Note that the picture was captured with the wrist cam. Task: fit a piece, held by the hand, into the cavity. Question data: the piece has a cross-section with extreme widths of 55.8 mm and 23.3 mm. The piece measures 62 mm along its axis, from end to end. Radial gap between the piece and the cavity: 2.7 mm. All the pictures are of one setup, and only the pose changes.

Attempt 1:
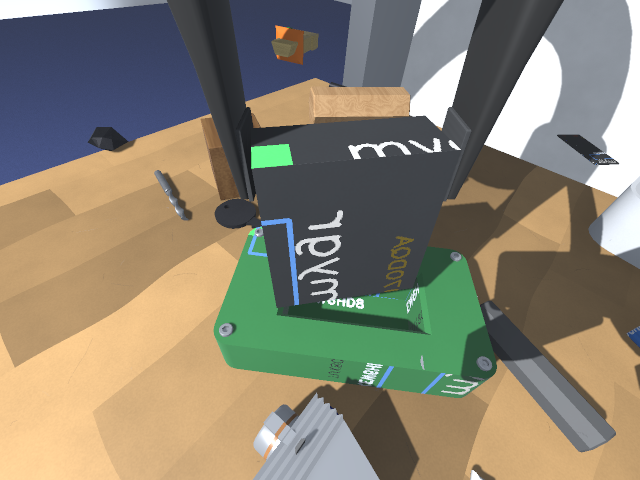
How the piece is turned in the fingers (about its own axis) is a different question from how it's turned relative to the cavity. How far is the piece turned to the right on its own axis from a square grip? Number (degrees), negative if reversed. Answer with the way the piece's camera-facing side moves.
+10
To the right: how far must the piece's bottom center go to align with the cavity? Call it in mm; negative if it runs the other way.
+7.9
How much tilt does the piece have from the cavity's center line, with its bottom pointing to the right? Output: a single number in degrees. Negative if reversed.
+4
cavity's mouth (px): [354, 292]
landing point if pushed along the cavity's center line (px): [337, 290]
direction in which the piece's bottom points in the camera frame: [0.00, 0.72, 0.70]

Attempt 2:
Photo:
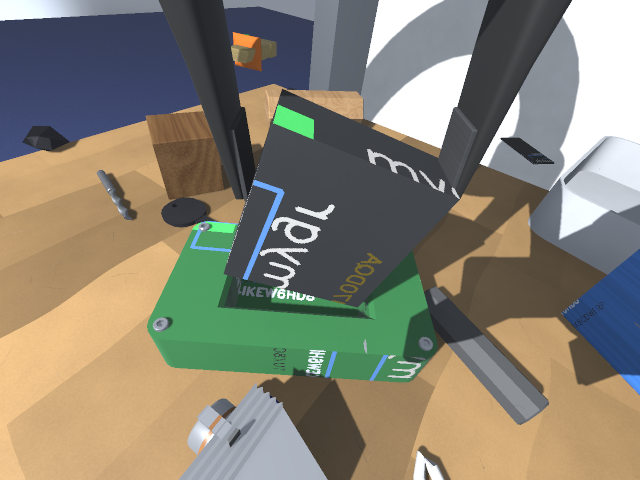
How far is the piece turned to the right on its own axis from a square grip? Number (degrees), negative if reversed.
0
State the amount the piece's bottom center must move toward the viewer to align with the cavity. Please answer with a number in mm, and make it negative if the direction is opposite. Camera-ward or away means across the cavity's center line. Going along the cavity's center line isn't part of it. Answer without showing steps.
-1.9
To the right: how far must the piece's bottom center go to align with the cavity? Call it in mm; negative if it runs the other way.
+2.2
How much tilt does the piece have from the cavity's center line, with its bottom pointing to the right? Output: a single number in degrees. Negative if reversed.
-17
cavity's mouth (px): [300, 281]
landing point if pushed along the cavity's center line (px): [295, 284]
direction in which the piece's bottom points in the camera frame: [-0.40, 0.65, 0.65]
